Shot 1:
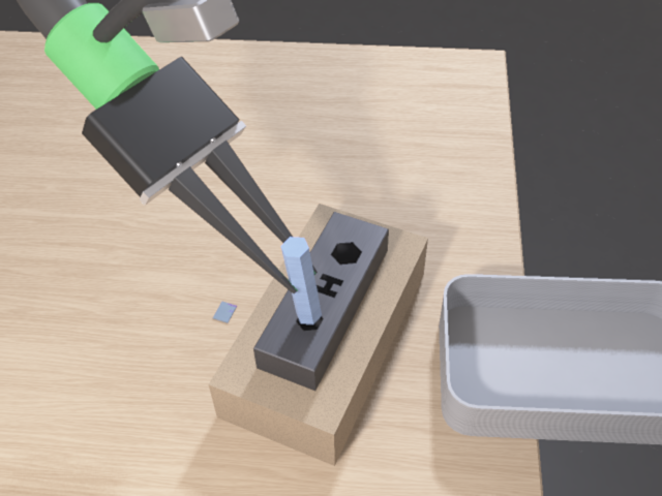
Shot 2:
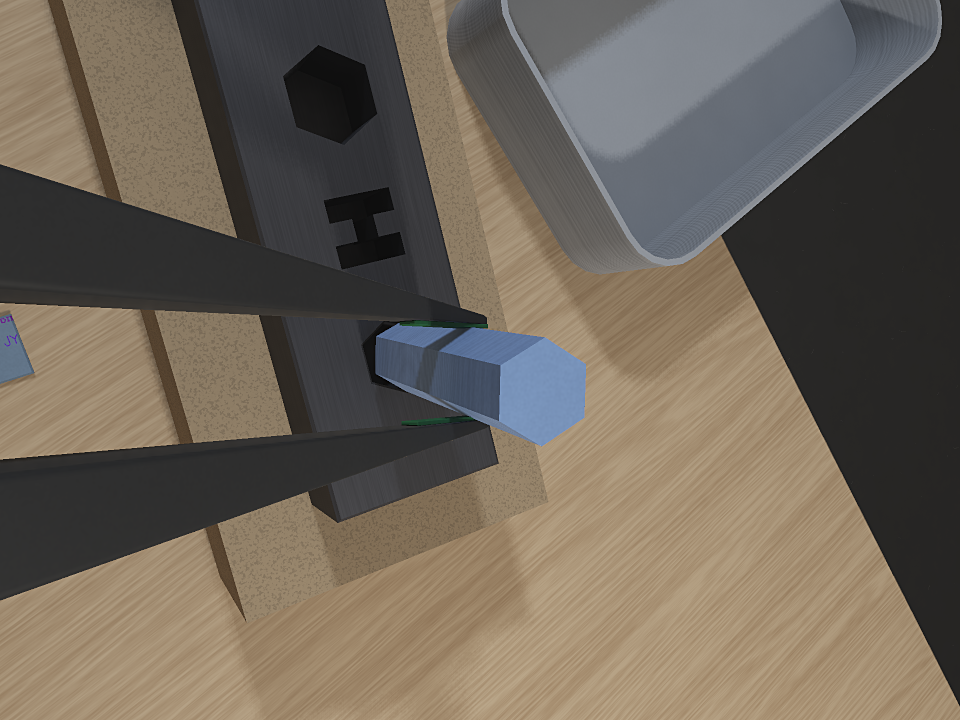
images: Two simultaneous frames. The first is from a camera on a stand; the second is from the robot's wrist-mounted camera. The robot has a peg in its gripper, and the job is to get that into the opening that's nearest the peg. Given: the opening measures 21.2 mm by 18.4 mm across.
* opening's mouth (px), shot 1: (309, 320)
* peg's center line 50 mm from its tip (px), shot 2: (473, 373)
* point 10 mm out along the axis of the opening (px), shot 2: (410, 355)
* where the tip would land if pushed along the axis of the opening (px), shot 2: (397, 354)
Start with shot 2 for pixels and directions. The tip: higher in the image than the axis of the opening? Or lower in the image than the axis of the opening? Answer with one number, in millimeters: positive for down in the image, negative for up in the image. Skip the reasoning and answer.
-0.2
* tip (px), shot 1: (309, 314)
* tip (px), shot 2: (406, 354)
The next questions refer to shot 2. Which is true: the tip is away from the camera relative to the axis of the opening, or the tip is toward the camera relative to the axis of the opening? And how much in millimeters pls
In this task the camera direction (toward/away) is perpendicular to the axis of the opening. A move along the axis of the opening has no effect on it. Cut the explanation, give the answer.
toward, 0.3 mm
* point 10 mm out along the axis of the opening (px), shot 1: (309, 312)
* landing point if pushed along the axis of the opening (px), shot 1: (309, 319)
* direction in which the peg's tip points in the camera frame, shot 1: [0.09, 0.62, 0.78]
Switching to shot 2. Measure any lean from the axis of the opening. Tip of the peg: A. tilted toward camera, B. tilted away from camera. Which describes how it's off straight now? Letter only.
B
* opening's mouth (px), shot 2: (398, 354)
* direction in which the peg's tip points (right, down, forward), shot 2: [-0.38, -0.09, 0.92]
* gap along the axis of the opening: 7.4 mm
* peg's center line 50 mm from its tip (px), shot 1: (301, 276)
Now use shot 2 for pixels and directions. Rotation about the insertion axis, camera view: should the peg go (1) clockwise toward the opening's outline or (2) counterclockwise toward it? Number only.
2
